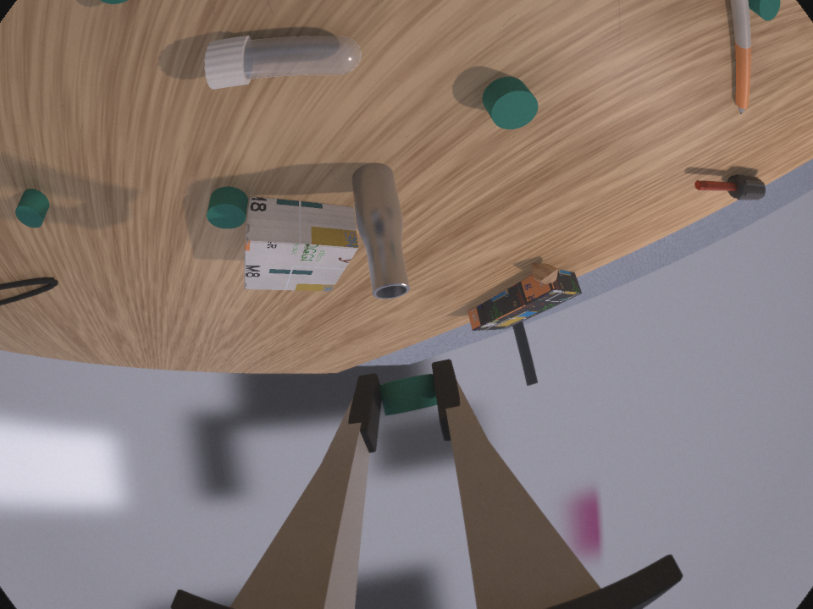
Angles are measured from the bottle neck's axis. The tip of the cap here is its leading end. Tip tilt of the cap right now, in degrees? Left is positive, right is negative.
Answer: +2°

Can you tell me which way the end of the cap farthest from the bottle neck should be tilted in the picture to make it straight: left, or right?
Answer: Left

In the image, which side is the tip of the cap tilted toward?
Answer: Left
